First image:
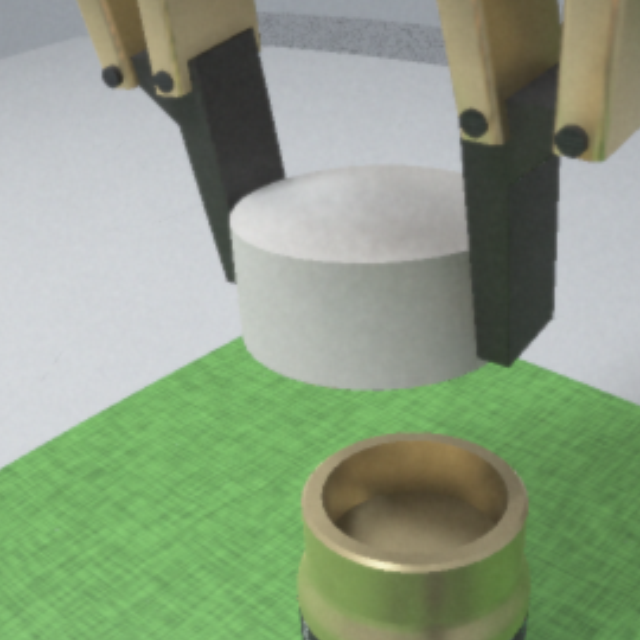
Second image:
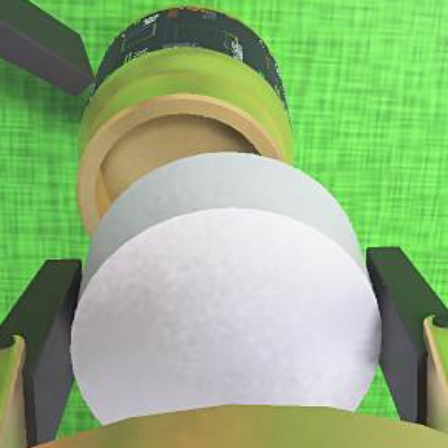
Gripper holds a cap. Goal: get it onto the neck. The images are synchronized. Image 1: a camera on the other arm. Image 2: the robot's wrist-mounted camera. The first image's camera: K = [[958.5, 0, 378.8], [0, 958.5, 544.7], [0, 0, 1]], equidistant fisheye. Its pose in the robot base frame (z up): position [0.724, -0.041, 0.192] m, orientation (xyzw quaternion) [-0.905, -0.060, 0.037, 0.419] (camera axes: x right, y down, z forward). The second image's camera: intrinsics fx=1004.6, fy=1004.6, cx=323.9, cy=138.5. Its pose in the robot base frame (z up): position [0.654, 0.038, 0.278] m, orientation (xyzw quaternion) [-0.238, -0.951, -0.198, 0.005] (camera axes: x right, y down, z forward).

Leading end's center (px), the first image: (378,322)
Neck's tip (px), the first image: (415,492)
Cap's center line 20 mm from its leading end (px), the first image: (375,226)
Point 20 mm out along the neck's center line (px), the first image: (415,412)
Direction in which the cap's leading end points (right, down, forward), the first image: [0.03, 0.77, 0.64]
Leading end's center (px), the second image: (225,278)
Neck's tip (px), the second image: (184,195)
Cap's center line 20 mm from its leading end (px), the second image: (228,335)
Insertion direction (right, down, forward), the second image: [-0.10, -0.37, 0.92]
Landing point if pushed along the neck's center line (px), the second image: (223,195)
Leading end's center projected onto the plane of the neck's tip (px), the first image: (381,478)
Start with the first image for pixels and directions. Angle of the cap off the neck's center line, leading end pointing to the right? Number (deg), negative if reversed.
1
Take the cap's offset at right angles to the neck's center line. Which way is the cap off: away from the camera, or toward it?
away
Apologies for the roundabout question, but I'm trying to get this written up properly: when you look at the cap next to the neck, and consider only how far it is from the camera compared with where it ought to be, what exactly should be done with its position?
Move it closer to the camera
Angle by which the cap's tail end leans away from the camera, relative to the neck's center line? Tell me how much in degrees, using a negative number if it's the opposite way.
0
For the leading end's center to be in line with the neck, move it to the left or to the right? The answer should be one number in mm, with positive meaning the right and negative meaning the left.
7.1
